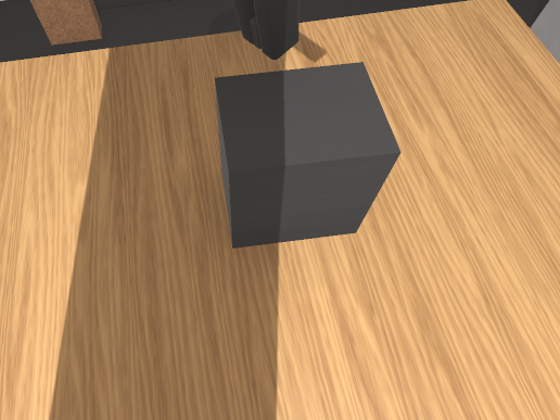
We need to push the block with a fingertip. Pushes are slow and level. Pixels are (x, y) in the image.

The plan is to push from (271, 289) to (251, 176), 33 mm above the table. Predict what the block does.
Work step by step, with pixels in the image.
In the image, it goes mostly up.
The center of mass is at (292, 163).
The push's line passes left of the center of mass.
Pushing up, left of the center of mass, turns it clockwise.
Answer: It slides, and turns clockwise by about 35° (seen from above).
